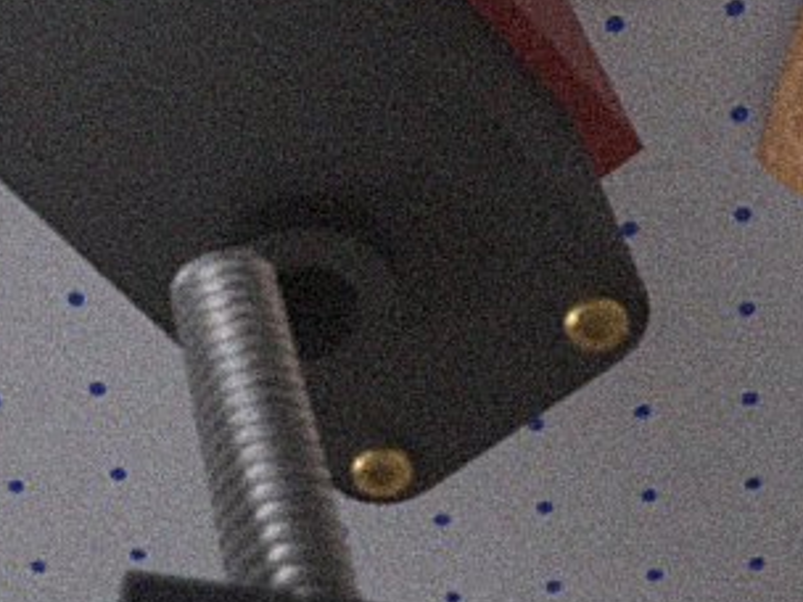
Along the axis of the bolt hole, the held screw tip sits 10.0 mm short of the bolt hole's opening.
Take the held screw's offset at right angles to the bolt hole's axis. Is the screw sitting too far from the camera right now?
No
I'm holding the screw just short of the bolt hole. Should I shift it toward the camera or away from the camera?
I should shift it away from the camera.
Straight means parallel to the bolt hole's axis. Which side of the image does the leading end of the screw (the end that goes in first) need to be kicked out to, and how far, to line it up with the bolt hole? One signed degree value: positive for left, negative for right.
-13.8°
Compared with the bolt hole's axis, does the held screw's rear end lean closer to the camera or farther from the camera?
Farther
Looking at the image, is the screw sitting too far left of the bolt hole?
Yes
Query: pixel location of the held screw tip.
(222, 282)
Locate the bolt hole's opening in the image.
(306, 313)
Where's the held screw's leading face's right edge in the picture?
(272, 274)
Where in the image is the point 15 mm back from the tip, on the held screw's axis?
(264, 462)
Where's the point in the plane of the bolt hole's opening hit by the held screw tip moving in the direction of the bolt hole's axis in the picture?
(229, 209)
